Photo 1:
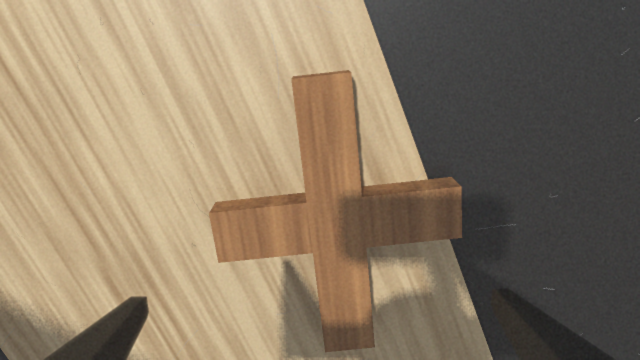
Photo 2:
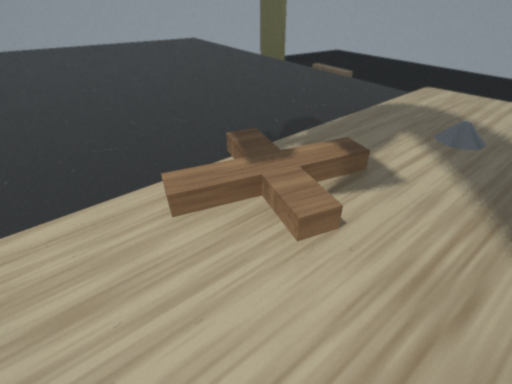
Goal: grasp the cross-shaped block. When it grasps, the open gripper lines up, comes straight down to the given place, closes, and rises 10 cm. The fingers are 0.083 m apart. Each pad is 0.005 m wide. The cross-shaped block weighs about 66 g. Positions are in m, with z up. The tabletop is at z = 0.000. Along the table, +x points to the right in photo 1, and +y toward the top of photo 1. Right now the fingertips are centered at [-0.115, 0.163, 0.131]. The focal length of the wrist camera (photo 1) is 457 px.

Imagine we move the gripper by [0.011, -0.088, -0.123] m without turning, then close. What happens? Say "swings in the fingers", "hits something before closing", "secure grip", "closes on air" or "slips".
secure grip

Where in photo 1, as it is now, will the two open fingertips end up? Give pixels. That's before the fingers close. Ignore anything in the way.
[261, 320] and [411, 316]
